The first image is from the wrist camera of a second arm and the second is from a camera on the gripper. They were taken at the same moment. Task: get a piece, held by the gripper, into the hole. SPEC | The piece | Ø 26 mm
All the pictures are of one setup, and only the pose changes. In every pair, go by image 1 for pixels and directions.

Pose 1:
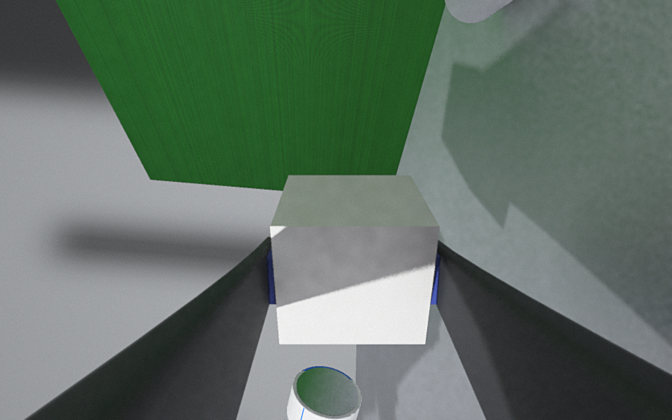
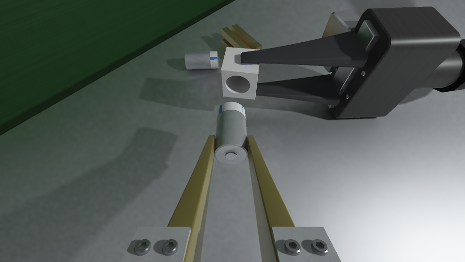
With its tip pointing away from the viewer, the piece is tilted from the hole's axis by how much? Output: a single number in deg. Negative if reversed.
9
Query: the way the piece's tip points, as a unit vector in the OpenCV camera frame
[0.23, -0.94, -0.26]

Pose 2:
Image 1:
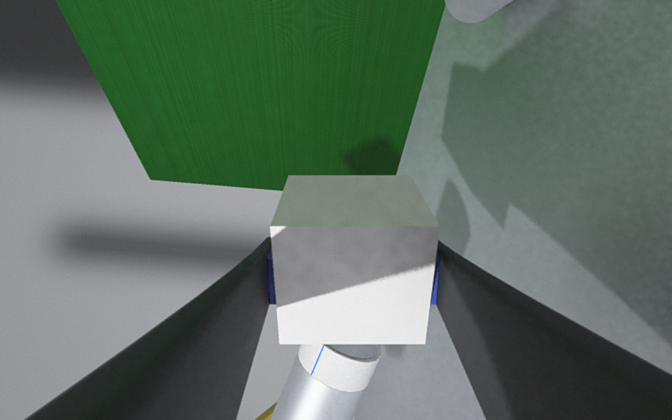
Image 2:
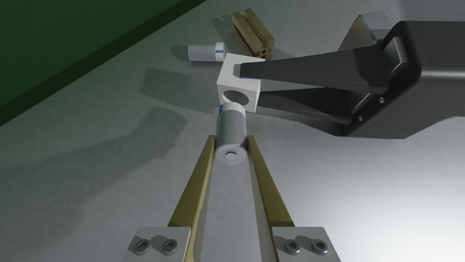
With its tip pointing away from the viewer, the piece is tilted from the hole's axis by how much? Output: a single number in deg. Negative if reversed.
16
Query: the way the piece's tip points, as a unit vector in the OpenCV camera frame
[0.37, -0.92, -0.13]

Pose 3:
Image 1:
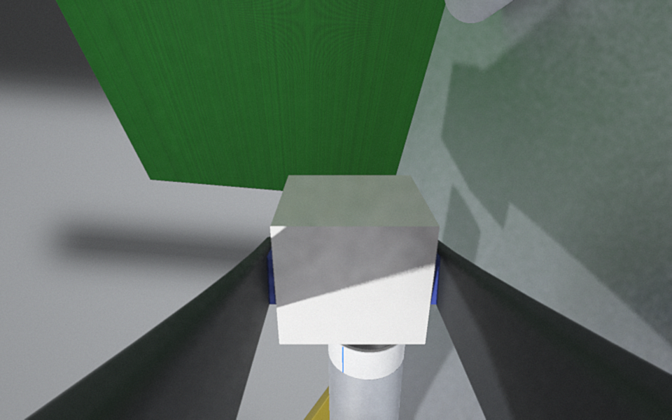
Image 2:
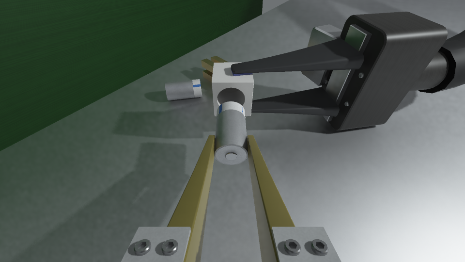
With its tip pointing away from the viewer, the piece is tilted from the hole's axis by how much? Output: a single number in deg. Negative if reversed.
0
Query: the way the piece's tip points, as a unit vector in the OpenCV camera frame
[-0.01, -0.92, -0.40]

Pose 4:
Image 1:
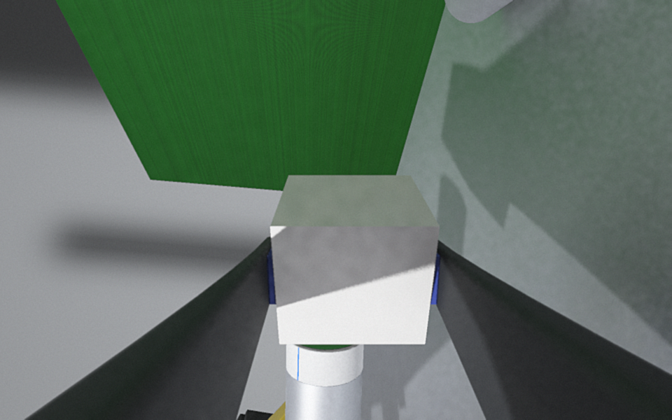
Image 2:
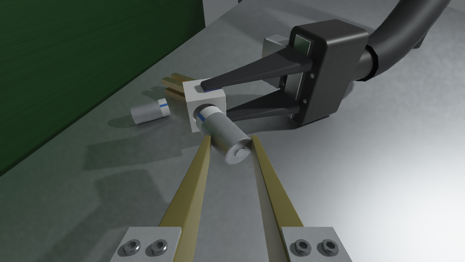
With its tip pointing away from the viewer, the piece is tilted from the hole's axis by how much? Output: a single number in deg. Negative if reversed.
18
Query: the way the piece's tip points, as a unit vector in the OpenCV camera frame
[0.03, -0.99, -0.10]

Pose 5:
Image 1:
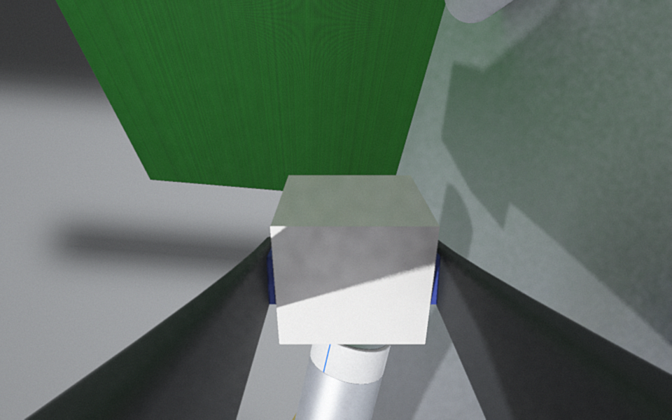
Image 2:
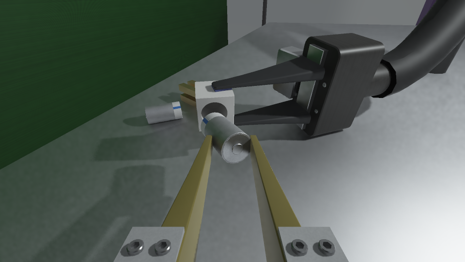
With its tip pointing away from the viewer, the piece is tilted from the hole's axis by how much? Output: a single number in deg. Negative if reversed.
17
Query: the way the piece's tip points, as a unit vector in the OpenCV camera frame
[0.22, -0.97, -0.12]
